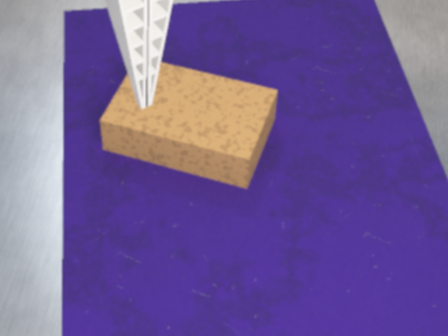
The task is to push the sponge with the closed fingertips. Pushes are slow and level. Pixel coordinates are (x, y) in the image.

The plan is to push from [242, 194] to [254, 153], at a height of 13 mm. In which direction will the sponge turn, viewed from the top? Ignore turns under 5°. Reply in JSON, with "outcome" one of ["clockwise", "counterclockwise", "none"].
{"outcome": "counterclockwise"}
